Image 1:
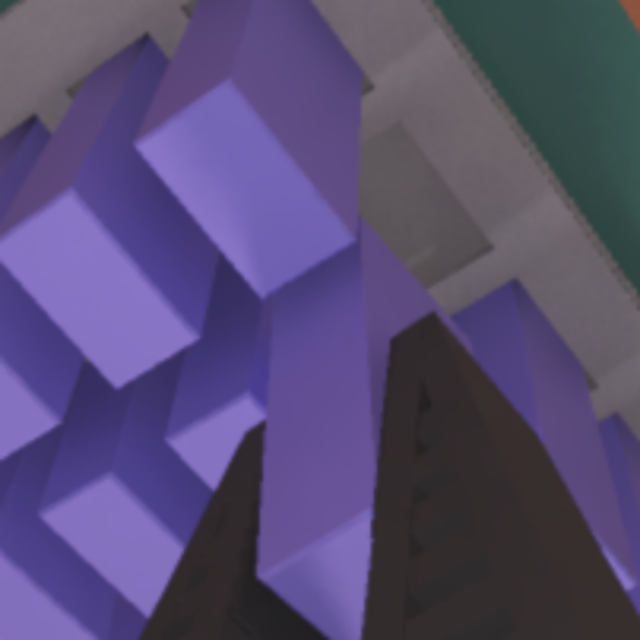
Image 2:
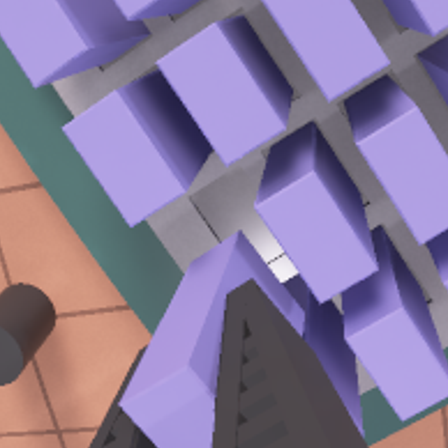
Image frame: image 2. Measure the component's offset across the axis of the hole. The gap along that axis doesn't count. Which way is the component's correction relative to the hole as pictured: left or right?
Left

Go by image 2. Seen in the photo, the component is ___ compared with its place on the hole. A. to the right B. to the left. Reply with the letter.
A

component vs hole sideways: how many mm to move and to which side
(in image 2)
4.5 mm, left

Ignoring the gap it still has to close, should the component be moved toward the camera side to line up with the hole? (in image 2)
Yes

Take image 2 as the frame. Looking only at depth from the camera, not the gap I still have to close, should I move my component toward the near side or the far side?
Toward the near side.

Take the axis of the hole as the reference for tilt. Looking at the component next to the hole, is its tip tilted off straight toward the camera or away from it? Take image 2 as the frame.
Its tip is tilted off toward the camera.

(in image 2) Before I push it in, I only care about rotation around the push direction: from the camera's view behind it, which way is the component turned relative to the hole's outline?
Counterclockwise

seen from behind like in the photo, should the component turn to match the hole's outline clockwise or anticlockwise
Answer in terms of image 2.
clockwise

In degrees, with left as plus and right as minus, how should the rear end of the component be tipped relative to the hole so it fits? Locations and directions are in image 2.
-2°

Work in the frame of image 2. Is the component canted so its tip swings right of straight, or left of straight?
Right
